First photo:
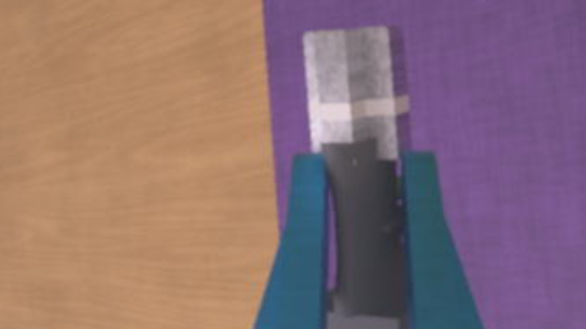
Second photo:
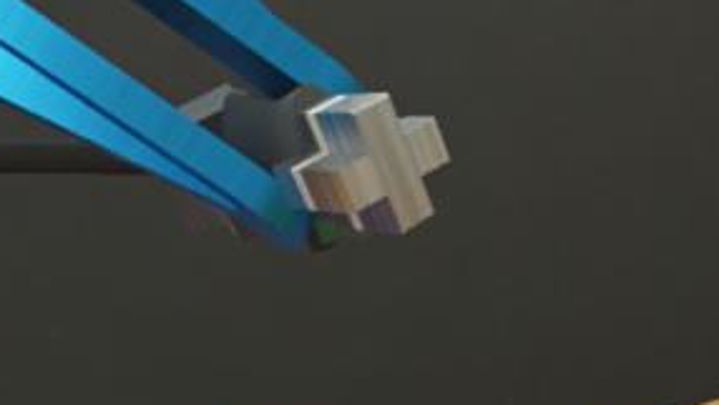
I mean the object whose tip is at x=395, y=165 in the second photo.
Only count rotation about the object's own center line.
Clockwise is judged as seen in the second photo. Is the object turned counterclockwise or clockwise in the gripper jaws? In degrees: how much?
28 degrees clockwise
